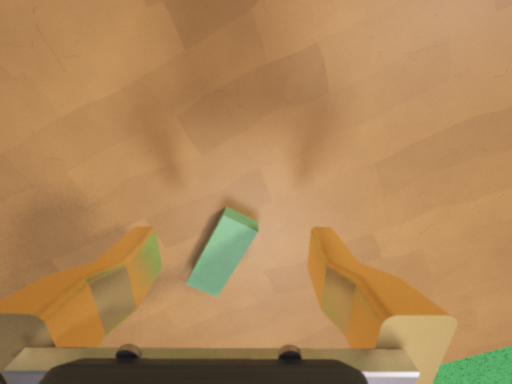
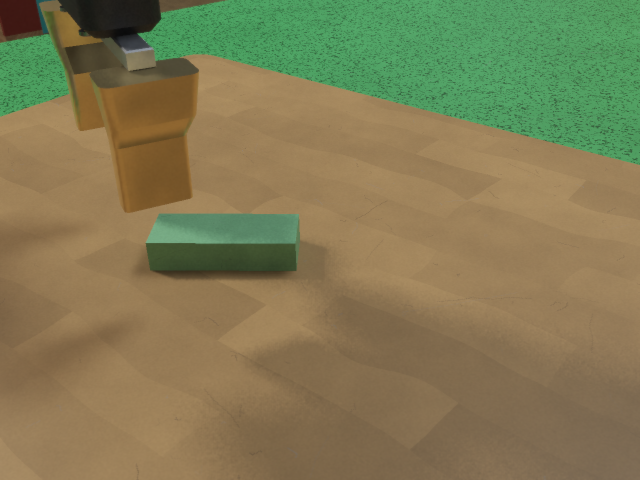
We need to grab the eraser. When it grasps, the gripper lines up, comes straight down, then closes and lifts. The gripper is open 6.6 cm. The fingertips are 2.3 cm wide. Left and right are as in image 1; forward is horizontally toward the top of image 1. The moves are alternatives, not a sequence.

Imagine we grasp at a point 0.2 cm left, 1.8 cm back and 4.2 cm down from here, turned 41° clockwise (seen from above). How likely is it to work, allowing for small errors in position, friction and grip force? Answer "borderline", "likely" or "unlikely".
likely

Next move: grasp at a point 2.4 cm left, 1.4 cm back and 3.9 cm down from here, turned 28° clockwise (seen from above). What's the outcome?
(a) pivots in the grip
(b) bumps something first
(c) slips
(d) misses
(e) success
e

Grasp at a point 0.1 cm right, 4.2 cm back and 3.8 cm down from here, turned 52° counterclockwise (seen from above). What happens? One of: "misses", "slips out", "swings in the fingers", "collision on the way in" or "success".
slips out

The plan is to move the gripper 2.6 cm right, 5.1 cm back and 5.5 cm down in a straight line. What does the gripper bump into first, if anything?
The eraser

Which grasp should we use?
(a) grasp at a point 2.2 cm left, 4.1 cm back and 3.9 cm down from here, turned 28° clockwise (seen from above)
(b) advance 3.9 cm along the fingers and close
(a)

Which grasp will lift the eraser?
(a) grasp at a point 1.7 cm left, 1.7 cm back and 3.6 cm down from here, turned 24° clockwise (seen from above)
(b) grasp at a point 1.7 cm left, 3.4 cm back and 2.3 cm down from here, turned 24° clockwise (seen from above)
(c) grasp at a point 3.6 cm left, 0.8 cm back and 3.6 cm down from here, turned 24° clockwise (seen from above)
(a)
